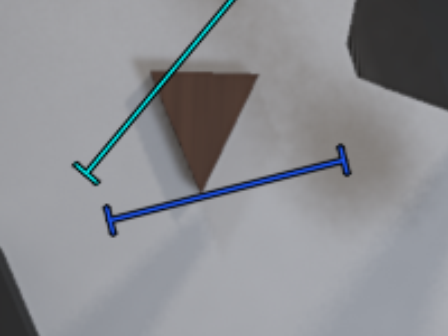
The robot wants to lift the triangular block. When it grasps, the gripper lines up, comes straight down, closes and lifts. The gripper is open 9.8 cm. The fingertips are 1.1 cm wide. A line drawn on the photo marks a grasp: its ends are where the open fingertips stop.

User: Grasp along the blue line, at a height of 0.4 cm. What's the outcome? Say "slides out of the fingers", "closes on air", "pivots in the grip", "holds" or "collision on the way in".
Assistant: holds
